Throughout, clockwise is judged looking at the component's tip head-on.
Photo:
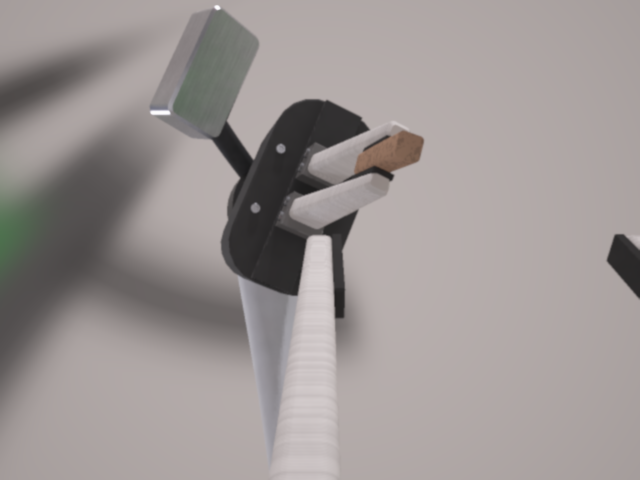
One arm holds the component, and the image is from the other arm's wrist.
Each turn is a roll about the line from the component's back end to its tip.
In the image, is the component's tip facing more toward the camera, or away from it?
Toward
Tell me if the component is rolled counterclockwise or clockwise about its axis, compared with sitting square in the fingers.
Counterclockwise
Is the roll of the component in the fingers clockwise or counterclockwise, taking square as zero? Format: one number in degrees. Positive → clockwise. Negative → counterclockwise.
-8
